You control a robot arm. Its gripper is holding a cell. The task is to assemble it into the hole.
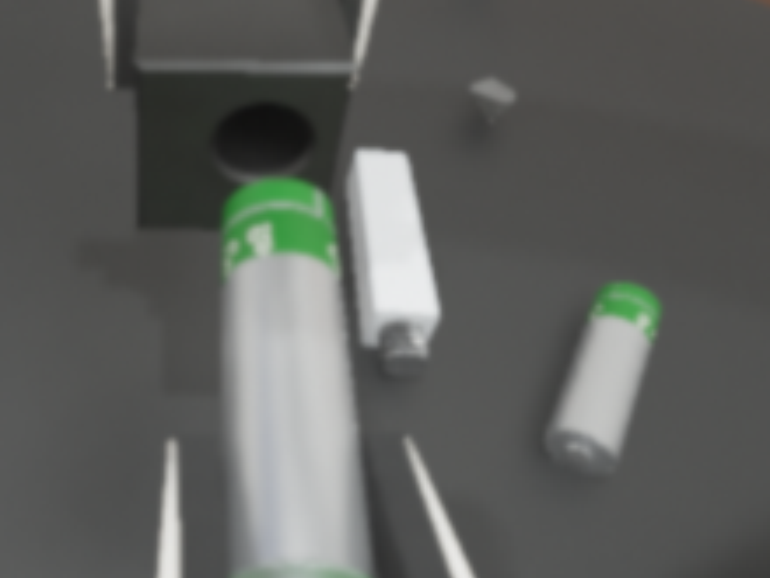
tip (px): (277, 216)
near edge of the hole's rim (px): (257, 107)
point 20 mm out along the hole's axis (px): (270, 206)
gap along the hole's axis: 30.0 mm
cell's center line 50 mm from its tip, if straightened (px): (307, 447)
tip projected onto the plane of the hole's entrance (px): (264, 121)

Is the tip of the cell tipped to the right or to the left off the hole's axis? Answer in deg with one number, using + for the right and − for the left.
3

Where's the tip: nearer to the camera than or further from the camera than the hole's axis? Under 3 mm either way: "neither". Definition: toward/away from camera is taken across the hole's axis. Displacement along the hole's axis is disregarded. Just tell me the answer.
nearer

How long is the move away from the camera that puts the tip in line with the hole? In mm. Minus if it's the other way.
6.8
